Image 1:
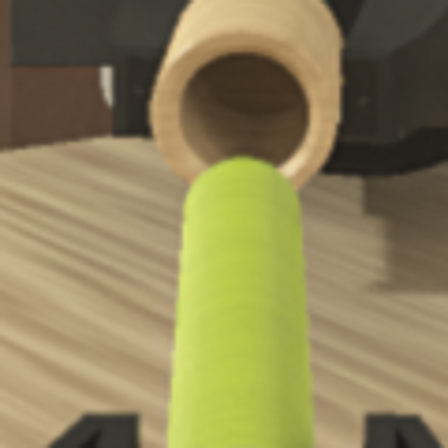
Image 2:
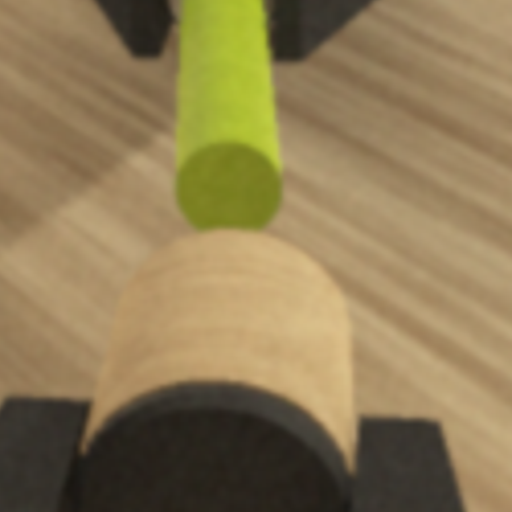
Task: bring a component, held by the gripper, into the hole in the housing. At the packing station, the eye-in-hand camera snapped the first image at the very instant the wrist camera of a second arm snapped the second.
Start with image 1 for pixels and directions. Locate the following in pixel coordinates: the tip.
(242, 213)

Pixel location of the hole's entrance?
(243, 117)

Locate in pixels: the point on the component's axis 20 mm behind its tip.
(242, 295)

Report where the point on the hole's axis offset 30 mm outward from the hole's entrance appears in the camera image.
(219, 218)

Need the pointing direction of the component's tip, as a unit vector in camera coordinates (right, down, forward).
[-0.08, -0.31, 0.95]

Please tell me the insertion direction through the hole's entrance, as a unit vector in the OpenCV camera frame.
[-0.01, -0.31, 0.95]

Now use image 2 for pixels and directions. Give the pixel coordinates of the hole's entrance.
(233, 333)

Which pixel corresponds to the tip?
(228, 191)

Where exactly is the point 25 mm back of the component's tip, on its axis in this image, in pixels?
(225, 99)

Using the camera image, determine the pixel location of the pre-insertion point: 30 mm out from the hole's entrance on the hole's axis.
(249, 184)

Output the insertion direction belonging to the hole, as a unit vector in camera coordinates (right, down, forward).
[0.04, 0.53, -0.85]

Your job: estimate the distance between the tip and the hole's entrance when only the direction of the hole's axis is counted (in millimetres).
28.4

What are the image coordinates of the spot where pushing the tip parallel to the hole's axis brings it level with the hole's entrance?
(209, 334)

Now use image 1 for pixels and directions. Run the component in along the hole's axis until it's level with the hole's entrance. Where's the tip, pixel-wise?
(262, 119)

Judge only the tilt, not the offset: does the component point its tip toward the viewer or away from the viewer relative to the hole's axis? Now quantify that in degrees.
1.0 deg away

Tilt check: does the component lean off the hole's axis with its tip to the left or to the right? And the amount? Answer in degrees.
3.9 deg left

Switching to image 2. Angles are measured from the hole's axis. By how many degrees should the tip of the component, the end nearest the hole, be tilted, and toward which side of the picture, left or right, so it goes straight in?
4.0° to the left

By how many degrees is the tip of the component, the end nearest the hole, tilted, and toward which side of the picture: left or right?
4.0° to the right
